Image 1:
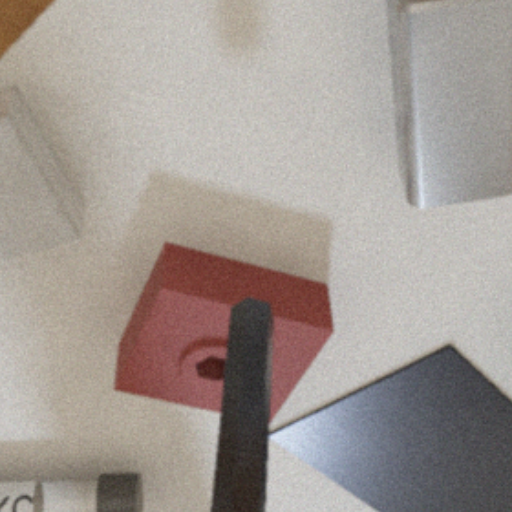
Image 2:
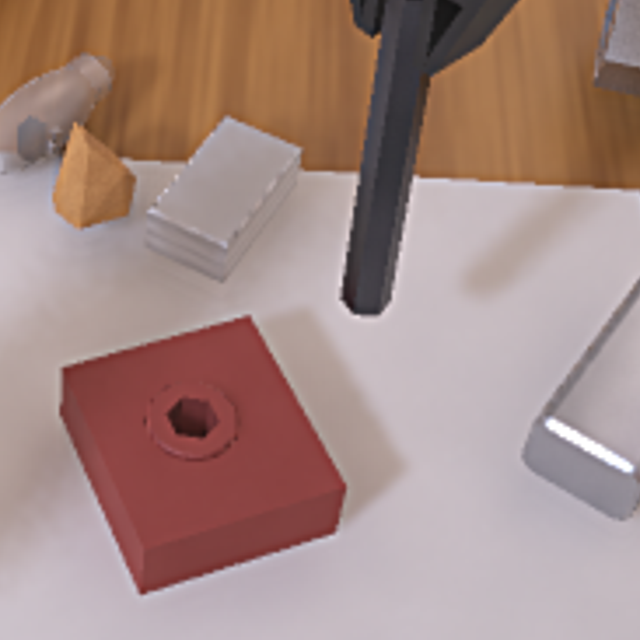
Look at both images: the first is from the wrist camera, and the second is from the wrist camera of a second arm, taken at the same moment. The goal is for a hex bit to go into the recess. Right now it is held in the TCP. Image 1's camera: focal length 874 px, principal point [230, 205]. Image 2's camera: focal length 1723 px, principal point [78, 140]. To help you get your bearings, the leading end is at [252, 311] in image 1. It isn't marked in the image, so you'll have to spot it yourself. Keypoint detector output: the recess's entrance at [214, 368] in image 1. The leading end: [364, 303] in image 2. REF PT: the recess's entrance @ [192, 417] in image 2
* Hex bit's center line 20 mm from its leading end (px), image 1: [246, 406]
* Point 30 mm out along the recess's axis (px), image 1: [214, 508]
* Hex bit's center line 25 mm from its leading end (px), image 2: [385, 177]
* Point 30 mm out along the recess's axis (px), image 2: [208, 287]
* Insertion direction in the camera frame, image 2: [-0.02, 0.71, 0.70]
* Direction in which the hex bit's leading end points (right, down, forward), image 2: [-0.02, 0.78, 0.62]
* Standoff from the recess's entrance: 10.8 mm
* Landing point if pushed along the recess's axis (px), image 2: [354, 347]
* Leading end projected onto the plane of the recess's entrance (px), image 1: [250, 265]
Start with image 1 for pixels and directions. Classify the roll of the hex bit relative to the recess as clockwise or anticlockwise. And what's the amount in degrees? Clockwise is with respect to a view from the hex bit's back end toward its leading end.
4° anticlockwise
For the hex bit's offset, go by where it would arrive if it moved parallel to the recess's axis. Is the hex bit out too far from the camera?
No
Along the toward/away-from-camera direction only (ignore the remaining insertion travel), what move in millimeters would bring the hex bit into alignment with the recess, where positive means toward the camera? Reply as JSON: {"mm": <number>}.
{"mm": -28.8}
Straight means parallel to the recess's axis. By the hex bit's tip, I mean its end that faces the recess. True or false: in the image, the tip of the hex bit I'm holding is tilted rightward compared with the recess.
True
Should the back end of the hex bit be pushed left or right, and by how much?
Right, 5°
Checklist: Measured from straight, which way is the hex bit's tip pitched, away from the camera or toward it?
The tip is pitched 4° away from the camera.
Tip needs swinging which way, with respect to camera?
Toward the camera.
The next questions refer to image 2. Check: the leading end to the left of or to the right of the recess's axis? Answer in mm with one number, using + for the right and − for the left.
22.6
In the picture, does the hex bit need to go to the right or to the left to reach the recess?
It needs to go to the left.
